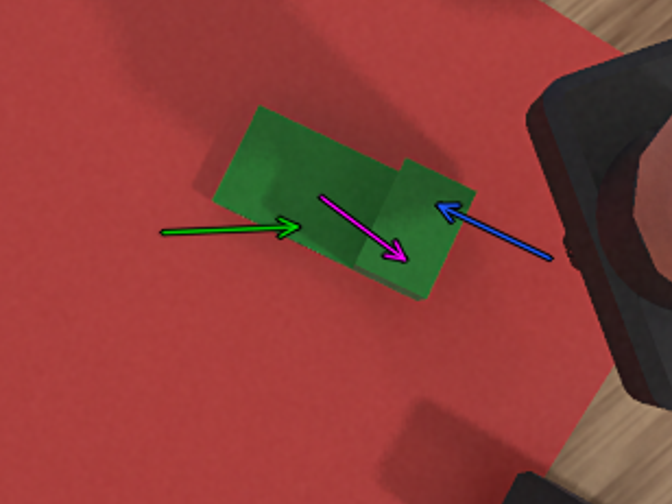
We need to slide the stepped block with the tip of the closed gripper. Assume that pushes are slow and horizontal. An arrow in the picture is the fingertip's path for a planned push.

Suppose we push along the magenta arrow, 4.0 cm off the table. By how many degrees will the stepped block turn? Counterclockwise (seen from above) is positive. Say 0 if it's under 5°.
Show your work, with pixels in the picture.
The push goes from (321, 197) to (404, 259).
In the picture, it goes mostly right.
The center of mass is at (377, 218). Projected to the push's height, it's at (379, 213).
The push's line passes below the center of mass.
Pushing right, below the center of mass, turns it counterclockwise.
Answer: 22
